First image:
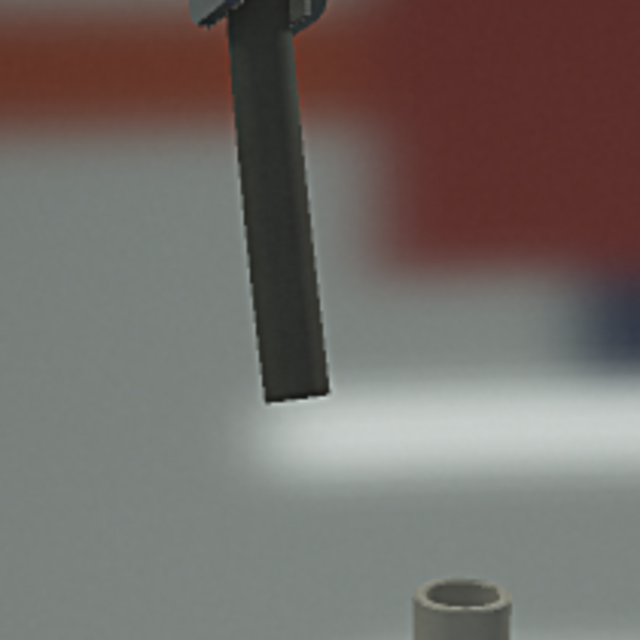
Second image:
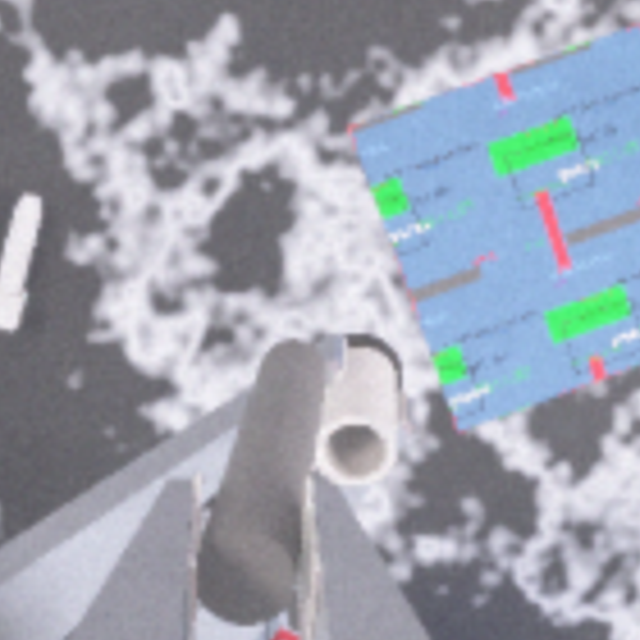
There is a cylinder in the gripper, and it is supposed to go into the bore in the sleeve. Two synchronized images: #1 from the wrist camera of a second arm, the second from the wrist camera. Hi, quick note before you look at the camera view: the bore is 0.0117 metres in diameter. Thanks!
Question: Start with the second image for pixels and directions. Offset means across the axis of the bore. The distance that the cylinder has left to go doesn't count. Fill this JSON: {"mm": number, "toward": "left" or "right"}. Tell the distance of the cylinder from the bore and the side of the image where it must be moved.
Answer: {"mm": 11.8, "toward": "right"}
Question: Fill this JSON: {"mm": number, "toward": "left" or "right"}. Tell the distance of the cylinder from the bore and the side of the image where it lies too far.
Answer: {"mm": 11.8, "toward": "left"}
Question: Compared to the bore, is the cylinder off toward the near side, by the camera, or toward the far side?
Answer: Toward the near side, 30.0 mm.
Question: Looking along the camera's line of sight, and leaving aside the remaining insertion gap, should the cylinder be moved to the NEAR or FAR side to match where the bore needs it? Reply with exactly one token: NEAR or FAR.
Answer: FAR
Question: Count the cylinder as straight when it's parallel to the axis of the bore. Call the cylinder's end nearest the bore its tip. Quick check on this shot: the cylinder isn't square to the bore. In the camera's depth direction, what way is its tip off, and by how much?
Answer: Away from the camera, 12°
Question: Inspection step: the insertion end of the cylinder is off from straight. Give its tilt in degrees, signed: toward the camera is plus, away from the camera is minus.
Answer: -12°
